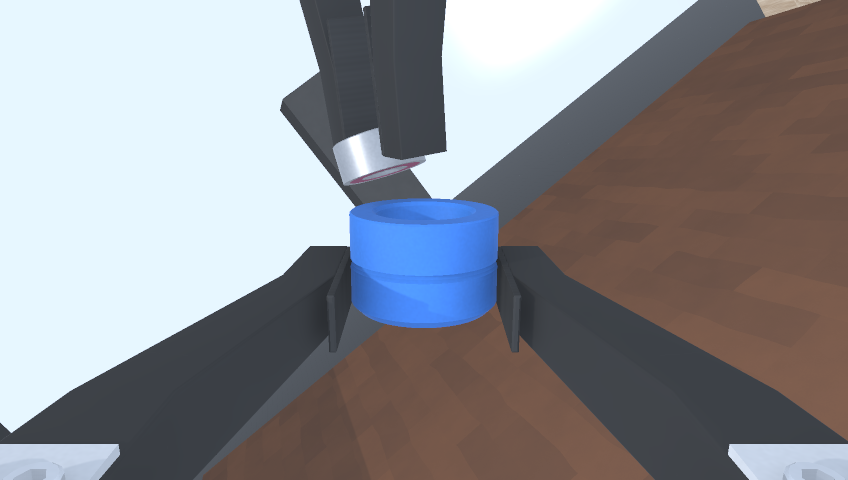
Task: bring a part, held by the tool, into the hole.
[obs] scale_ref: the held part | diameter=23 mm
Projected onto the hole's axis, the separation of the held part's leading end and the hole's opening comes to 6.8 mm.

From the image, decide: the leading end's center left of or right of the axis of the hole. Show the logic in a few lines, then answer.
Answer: Leading end at (385,172), hole at (424,210)
Gap along the axis ≈ 6.8 mm
Pushed straight in, it lands at (385,197)
Its miss has a component of 38.4 px left
Scale that way ≈ 3.91 px/mm
Offset = 38.4 / 3.91 = 9.8 mm
Answer: left
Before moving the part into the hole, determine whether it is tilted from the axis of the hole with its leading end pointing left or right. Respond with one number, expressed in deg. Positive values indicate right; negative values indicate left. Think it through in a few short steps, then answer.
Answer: Leading end at (385,172)
10 mm back along its center line: (374,137)
If it were straight, that would be at (384,135)
The difference has a component of 10.5 px left
At about 3.76 px/mm, that's 10.5 / 3.76 = 2.8 mm
Its back end leans asin(2.8 / 10) = 16° that way, so its leading end points right
Answer: 16
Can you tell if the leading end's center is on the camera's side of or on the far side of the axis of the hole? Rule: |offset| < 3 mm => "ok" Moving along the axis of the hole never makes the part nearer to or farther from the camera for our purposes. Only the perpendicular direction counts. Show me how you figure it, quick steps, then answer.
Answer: Leading end at (385,172), hole at (424,210)
Gap along the axis ≈ 6.8 mm
Pushed straight in, it lands at (385,197)
Its miss has a component of 12.4 px away from the camera
Scale that way ≈ 0.66 px/mm
Offset = 12.4 / 0.66 = 18.8 mm
Answer: far side
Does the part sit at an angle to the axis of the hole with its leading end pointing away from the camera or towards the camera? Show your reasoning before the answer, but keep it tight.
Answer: If it were straight, the part would be seen about 83° from end-on
It's seen about 95° from end-on
Its back end leans 95 - 83 = 12° away from the camera, so its leading end points towards the camera
Answer: towards
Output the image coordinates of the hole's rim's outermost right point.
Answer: (472,209)
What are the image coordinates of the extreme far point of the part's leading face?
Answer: (388,175)
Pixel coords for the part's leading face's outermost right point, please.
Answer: (425,160)
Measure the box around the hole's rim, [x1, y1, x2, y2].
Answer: [375, 202, 472, 219]
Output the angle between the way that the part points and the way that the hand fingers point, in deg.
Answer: 18°
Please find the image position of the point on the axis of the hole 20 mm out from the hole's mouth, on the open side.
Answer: (424,125)
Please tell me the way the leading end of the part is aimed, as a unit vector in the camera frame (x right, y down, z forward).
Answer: [0.29, 0.96, 0.03]
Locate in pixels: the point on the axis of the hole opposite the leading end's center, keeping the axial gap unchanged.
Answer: (424,182)
